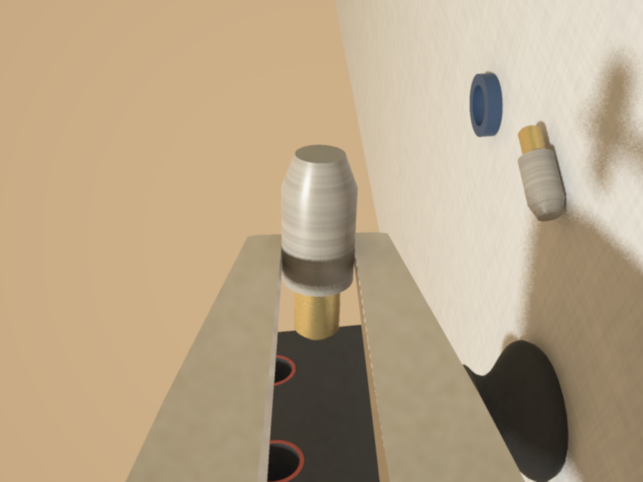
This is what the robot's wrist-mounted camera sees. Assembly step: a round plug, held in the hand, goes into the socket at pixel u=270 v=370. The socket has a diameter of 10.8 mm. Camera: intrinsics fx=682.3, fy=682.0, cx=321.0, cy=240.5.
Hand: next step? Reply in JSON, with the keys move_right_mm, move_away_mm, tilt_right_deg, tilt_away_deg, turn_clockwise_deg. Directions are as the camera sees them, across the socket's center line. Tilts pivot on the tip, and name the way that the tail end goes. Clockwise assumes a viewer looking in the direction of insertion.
{"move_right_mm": -11.4, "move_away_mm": 8.6, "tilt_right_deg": -4, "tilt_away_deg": 3, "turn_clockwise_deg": 0}
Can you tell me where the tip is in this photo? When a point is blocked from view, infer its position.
(316, 330)
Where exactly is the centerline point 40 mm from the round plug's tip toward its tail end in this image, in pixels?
(320, 162)
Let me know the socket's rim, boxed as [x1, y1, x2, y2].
[248, 357, 292, 384]
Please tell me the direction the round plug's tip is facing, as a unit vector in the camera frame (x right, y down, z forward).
[-0.02, 0.88, 0.48]
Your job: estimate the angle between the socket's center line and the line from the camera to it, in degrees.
54 degrees
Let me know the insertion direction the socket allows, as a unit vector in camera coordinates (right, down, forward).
[0.04, 0.90, 0.44]
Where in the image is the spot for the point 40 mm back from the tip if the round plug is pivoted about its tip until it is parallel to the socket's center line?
(306, 159)
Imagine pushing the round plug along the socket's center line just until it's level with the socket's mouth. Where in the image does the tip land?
(319, 388)
